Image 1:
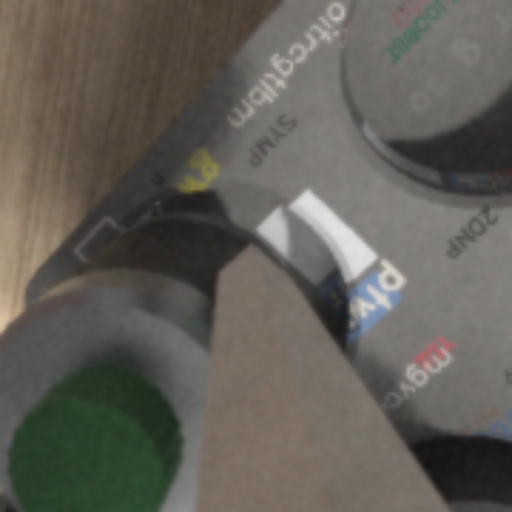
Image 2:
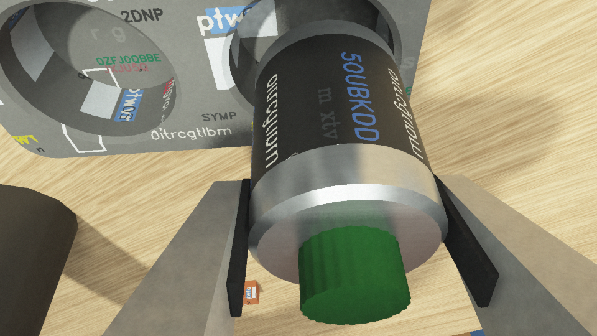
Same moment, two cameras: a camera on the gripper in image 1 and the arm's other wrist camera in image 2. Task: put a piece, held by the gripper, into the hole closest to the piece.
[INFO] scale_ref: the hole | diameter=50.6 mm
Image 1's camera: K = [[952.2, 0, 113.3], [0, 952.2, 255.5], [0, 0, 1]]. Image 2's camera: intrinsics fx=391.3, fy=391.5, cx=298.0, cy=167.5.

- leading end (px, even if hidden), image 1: (190, 316)
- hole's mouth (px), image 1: (219, 315)
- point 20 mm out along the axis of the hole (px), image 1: (200, 347)
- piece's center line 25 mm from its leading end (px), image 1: (163, 358)
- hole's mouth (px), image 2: (311, 69)
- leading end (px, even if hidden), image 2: (325, 80)
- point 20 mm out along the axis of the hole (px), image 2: (316, 113)
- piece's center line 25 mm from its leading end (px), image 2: (332, 138)
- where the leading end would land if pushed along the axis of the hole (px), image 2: (324, 78)
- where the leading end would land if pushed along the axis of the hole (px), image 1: (191, 315)

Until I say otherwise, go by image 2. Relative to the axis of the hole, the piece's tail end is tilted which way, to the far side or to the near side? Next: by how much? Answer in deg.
0°

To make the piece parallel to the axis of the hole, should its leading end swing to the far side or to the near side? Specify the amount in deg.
0°

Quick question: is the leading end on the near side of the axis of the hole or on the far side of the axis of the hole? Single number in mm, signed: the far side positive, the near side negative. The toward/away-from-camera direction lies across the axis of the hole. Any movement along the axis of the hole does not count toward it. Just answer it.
+4.2

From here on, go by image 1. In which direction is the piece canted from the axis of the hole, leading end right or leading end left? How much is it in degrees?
0°
